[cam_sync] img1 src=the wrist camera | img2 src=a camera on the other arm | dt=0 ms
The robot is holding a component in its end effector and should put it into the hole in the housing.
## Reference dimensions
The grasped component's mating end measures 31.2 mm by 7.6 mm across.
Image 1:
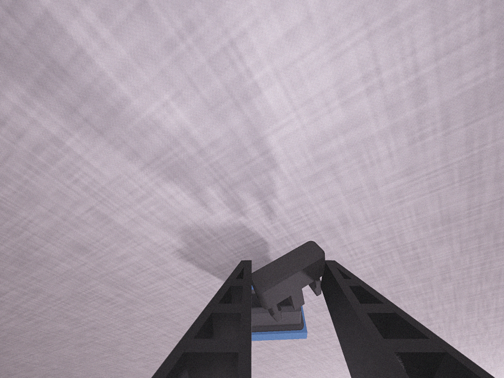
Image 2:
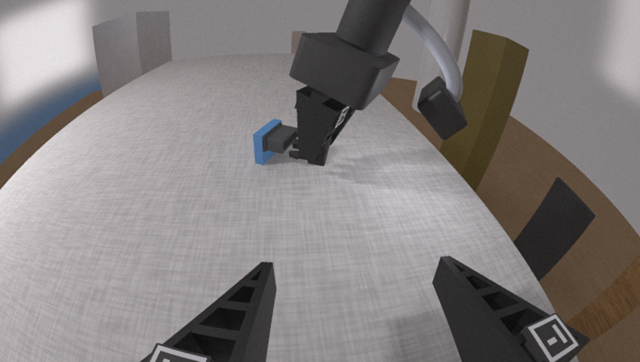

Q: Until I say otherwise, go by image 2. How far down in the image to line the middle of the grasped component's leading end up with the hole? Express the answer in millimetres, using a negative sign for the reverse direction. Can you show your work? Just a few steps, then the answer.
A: Leading end at [293, 143], hole at [290, 140]
Gap along the axis ≈ 10.1 mm
Pushed straight in, it lands at [283, 141]
Its miss has a component of 2.5 px down in the image
Scale that way ≈ 0.99 px/mm
Offset = 2.5 / 0.99 = 2.5 mm
=> -2.5

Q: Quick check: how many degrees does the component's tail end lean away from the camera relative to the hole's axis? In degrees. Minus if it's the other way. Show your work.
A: If it were straight, the component would be seen about 70° from end-on
It's seen about 76° from end-on
Its tail end leans 76 - 70 = 6° away from the camera, so its leading end points towards the camera
=> 6

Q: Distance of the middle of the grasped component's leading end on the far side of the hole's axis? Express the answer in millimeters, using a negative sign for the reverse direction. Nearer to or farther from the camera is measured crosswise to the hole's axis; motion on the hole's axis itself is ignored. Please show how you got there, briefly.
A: Image 2: leading end at [293, 143], hole at [290, 140]
Image 1: leading end at [295, 301], hole at [267, 300]
Let g be the gap along the axis, d the offset away from image 2's camera, and s the offset downward in image 2
s ≈ 2.5 mm
In image 2 it looks 3.4 mm out along the axis: 0.93 g + 0.36 d = 3.4
In image 1 it looks 14.9 mm across the axis (right is positive): -0.82 d + 0.58 s = 14.9
Solving: g = 10.0 mm, d = -16.4 mm
=> -16.4

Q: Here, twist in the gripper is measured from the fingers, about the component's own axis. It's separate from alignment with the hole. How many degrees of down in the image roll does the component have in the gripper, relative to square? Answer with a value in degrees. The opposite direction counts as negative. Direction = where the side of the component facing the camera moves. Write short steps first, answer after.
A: Across its leading end, its midline runs from [289, 155] to [296, 132]
Square in the fingers, that would run from [288, 150] to [297, 137]
So it's rolled about 24° down in the image
=> 24

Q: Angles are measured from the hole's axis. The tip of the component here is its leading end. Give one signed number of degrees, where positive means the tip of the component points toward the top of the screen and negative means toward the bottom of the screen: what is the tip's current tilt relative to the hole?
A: -3

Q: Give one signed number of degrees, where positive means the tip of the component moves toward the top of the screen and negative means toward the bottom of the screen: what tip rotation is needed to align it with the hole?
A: 3

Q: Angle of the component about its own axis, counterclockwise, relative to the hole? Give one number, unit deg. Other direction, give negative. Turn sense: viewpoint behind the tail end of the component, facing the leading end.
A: 24

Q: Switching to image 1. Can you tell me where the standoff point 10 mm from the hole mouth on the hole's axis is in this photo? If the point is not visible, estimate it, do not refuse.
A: [266, 291]

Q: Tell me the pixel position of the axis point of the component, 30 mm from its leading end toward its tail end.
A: [288, 269]

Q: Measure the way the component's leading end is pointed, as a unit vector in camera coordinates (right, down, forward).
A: [0.24, 0.79, 0.57]

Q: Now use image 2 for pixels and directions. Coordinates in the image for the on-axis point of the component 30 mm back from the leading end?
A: [323, 148]

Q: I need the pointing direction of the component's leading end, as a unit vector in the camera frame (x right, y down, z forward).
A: [-0.98, -0.19, 0.11]

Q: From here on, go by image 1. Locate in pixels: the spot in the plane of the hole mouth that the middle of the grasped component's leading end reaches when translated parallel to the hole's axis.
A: [295, 309]

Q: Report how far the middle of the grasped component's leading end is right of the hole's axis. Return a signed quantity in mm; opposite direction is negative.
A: 15.8

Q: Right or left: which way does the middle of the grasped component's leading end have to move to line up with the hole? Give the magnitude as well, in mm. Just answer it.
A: left, 15.8 mm
